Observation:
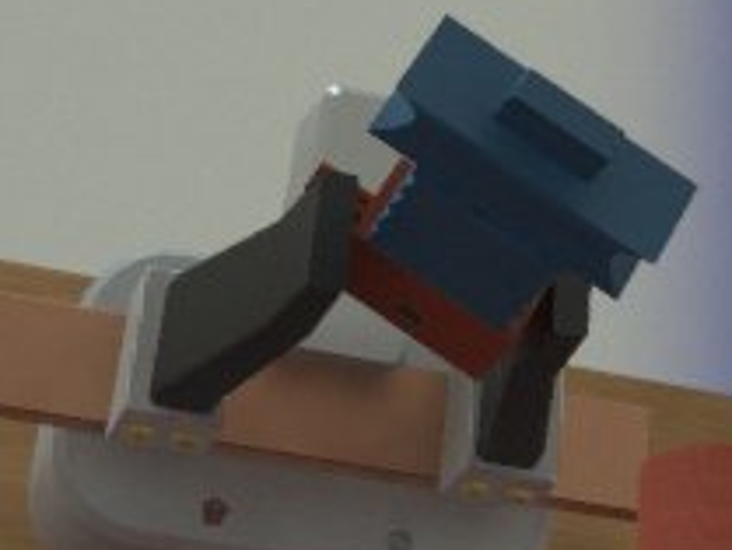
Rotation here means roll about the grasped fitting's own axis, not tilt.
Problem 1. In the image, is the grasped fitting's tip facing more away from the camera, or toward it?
Toward

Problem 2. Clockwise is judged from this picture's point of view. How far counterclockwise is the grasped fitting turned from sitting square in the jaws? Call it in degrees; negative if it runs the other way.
-25

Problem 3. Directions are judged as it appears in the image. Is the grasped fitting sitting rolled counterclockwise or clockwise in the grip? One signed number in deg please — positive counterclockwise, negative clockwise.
-25

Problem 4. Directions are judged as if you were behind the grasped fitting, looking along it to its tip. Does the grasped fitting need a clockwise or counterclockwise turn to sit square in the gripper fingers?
Clockwise

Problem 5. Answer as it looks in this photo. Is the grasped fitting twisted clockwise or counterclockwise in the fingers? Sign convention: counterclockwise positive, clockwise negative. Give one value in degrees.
-25
